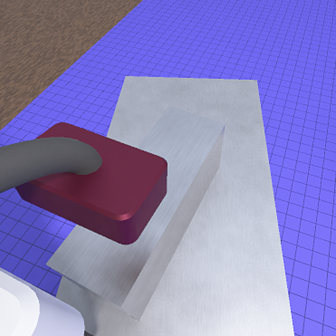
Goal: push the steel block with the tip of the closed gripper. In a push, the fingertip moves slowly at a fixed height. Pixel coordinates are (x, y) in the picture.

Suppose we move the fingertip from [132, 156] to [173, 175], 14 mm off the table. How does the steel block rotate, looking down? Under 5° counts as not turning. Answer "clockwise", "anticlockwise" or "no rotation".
clockwise
